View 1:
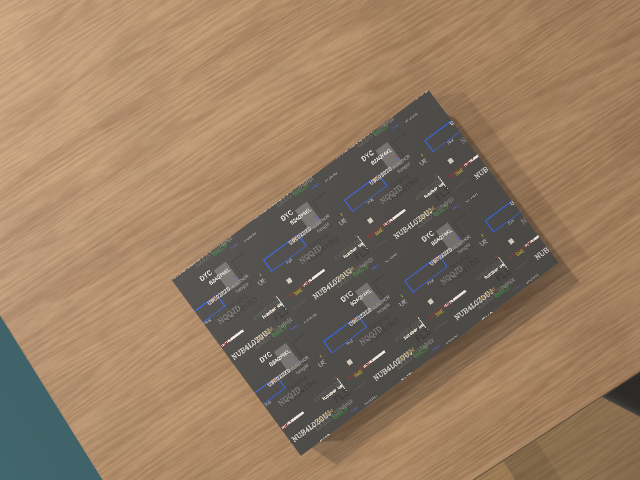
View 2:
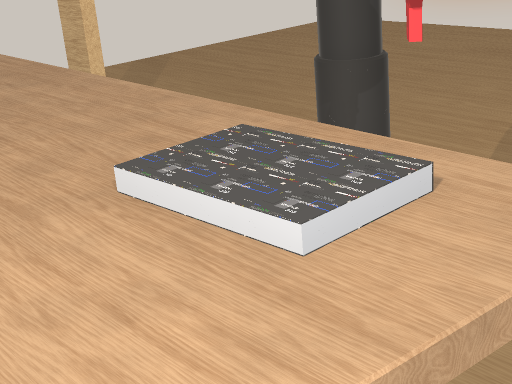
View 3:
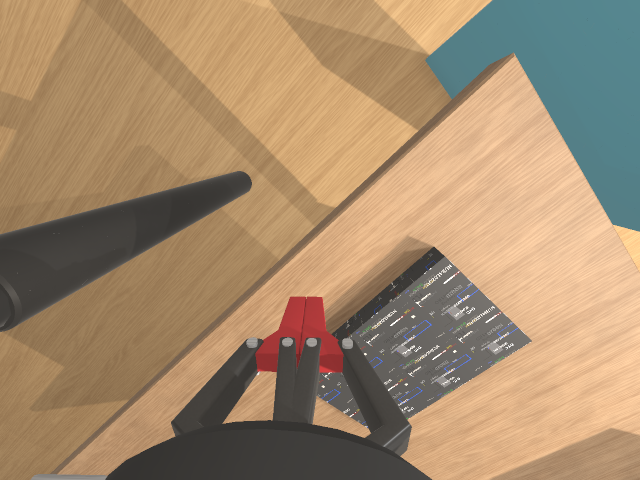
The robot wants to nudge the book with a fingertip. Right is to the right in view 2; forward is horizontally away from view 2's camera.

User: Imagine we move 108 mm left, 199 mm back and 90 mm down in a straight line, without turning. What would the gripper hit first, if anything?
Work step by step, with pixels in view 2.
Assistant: Path of the gripper's tip: [414, 39] to [299, 259]
Height above the table: 88 mm to -3 mm
After 179 mm, a finger hits the book at [344, 188].
Answer: The book
